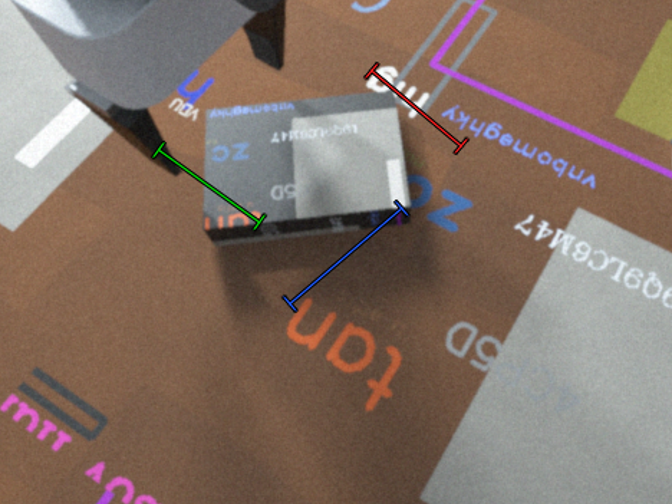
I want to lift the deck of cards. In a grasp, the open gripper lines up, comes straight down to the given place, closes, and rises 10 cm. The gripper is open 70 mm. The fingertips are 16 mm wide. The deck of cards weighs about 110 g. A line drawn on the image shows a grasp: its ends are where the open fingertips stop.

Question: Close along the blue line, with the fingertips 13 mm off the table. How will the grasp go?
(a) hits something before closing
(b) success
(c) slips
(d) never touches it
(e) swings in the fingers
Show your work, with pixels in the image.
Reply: Open fingertips: (289, 303) and (401, 208)
Way in: a finger hits the deck of cards at (406, 206).
Answer: a
